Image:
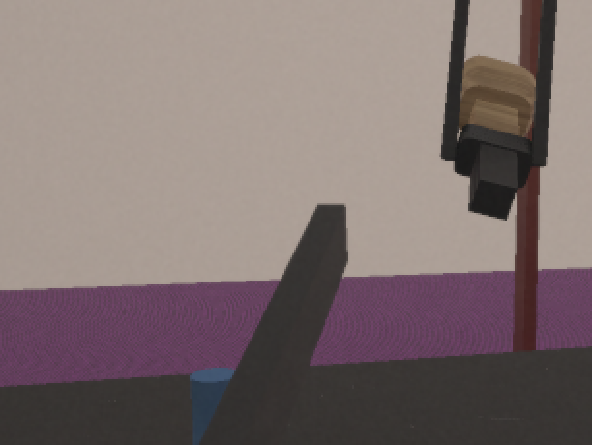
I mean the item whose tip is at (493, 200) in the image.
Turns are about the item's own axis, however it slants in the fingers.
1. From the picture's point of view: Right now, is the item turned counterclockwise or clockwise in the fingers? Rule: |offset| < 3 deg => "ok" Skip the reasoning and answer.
Clockwise

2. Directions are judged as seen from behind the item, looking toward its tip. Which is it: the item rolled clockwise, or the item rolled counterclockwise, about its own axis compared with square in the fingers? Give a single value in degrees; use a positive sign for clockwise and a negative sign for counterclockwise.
-11.6

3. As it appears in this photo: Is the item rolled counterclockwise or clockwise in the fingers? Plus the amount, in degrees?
11.6 deg clockwise
